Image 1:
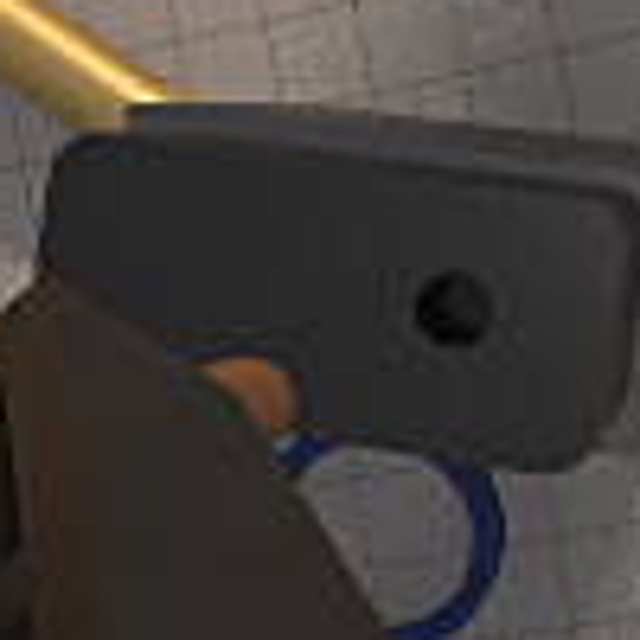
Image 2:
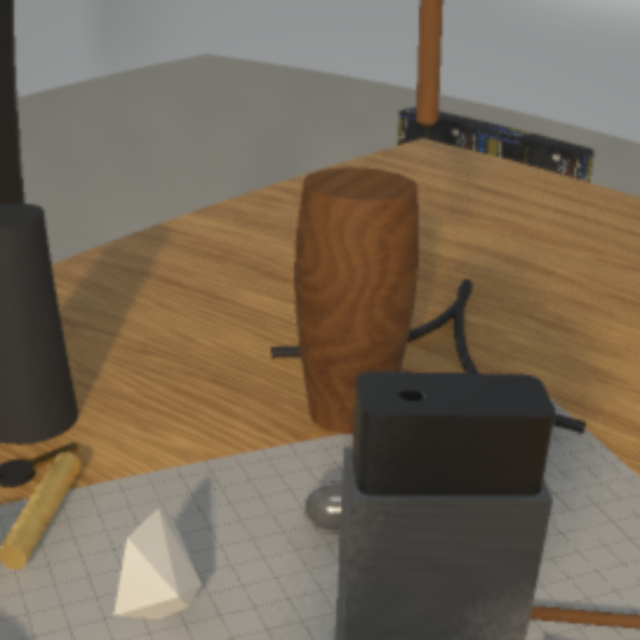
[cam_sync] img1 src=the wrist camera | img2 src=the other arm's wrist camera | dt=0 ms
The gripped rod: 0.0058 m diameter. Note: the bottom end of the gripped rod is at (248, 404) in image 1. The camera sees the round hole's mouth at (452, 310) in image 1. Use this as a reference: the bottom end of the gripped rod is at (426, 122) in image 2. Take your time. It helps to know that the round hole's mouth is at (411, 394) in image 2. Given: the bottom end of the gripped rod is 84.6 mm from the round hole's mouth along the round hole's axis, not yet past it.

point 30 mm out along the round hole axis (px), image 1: (390, 344)
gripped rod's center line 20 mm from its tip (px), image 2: (429, 50)
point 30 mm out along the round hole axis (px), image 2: (419, 303)
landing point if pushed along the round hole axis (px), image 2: (405, 398)
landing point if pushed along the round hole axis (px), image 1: (477, 287)
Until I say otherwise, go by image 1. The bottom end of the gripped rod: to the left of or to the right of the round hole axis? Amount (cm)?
right, 0.25 cm
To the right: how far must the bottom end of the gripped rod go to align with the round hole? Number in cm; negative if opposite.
-0.25
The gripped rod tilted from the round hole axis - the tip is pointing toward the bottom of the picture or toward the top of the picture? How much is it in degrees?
Can't tell exactly from this view: probably between 18° up and 14° down. A closer look or another angle would help.
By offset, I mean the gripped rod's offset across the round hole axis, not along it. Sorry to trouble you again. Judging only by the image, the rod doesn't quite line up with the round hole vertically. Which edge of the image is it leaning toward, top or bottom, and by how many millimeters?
Top, 2.3 mm
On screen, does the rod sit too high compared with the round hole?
Yes
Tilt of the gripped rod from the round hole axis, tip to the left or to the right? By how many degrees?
Can't tell exactly from this view: probably between 28° left and 5° right. I'd look again from closer, or from another side.
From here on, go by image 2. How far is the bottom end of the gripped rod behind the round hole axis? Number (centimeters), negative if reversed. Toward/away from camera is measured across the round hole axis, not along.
-0.29
